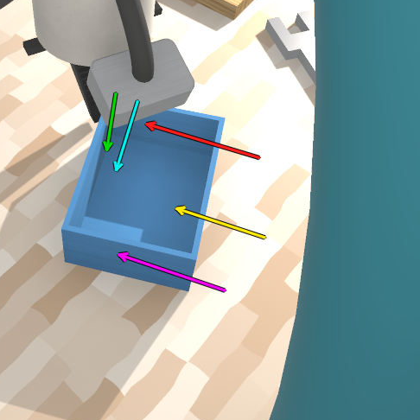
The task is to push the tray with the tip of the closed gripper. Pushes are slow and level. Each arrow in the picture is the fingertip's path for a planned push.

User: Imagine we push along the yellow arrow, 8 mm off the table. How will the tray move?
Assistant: It slides along with almost no turn.
